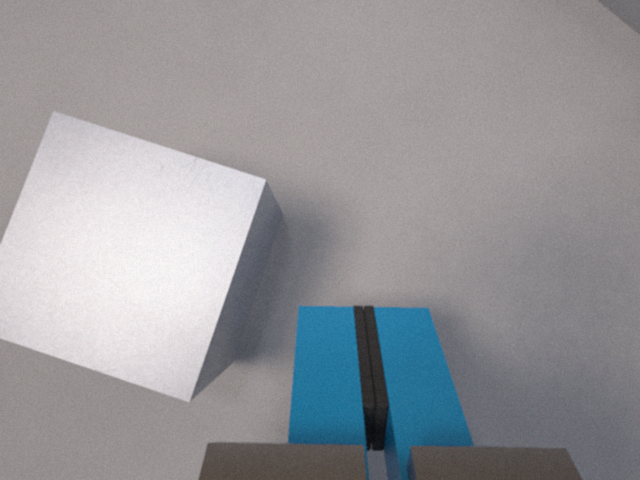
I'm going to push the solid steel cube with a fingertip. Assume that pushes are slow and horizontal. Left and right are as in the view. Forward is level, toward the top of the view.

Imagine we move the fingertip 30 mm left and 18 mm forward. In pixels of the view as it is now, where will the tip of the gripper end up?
[231, 246]

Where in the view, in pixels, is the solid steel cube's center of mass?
[159, 258]

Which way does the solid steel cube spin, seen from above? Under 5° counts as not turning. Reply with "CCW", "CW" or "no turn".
CCW

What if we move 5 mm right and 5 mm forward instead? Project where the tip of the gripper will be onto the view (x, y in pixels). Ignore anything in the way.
[384, 306]
